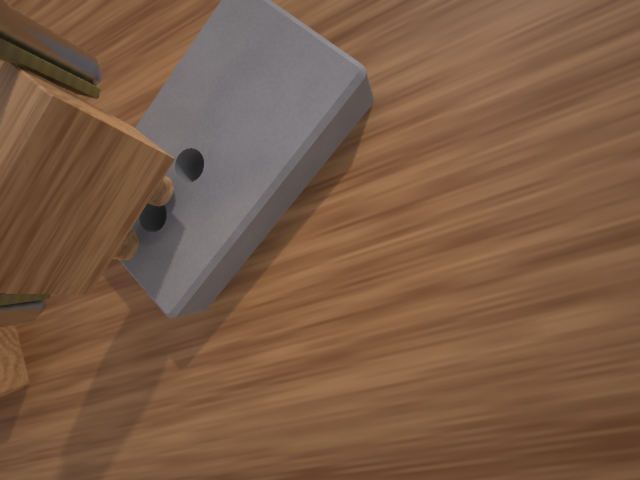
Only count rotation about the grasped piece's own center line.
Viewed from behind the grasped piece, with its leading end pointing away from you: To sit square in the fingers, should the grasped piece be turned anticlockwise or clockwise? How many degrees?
anticlockwise, 16.5 degrees
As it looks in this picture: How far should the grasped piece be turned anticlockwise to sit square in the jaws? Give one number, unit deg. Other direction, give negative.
16.5
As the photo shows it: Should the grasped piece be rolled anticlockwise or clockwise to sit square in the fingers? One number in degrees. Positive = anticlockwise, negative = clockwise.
16.5
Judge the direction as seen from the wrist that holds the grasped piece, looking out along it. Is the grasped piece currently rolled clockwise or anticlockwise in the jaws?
clockwise
